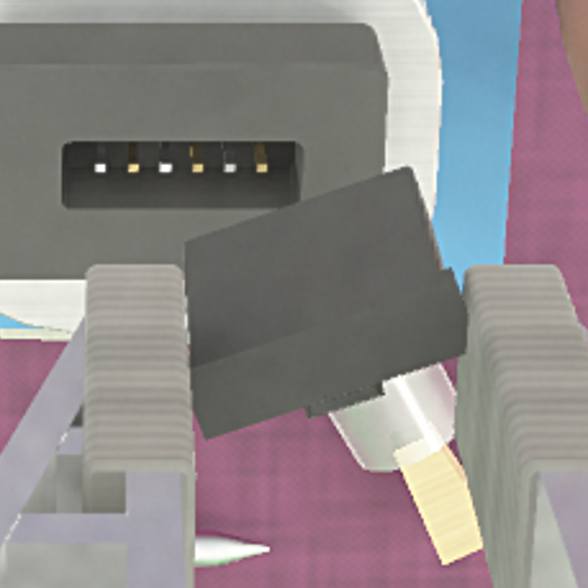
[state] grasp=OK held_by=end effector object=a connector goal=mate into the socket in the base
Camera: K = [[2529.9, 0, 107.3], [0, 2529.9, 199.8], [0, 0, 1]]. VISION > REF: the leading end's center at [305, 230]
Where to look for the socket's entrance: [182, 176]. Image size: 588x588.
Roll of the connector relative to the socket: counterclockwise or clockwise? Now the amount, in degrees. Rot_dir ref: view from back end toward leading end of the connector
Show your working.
Across its leading end, its midline runs from [191, 269] to [421, 191]
Matched to the socket, that would run from [184, 230] to [426, 230]
So it's rolled about 21° counterclockwise
Final answer: Counterclockwise, 21 deg

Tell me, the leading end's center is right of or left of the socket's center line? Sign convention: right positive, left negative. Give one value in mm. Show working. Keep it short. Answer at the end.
Leading end at [305, 230], socket at [182, 176]
Gap along the axis ≈ 8.9 mm
Pushed straight in, it lands at [297, 182]
Its miss has a component of 113.3 px right
Scale that way ≈ 12.95 px/mm
Offset = 113.3 / 12.95 = 8.7 mm
Final answer: 8.7

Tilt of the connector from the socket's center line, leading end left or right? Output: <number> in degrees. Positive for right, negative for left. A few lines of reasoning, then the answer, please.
Leading end at [305, 230]
20 mm back along its center line: [327, 356]
If it were straight, that would be at [327, 356]
The difference has a component of 0.6 px right
At about 14.97 px/mm, that's 0.6 / 14.97 = 0.0 mm
Its back end leans asin(0.0 / 20) = 0° that way
Final answer: 0

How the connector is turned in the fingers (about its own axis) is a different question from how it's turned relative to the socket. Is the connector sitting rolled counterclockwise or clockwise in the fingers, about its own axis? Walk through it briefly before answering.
Across its leading end, its midline runs from [191, 269] to [421, 191]
Square in the fingers, that would run from [184, 230] to [426, 230]
So it's rolled about 21° counterclockwise
Final answer: Counterclockwise

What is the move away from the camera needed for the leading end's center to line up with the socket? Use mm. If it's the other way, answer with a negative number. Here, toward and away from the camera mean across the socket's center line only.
-1.7
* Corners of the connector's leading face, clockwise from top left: [179, 241], [410, 162], [431, 220], [202, 297]
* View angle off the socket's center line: 24 deg
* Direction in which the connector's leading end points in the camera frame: [0.00, -0.41, 0.91]
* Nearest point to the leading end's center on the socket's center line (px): [185, 224]
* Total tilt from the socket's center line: 0 deg
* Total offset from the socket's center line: 8.9 mm
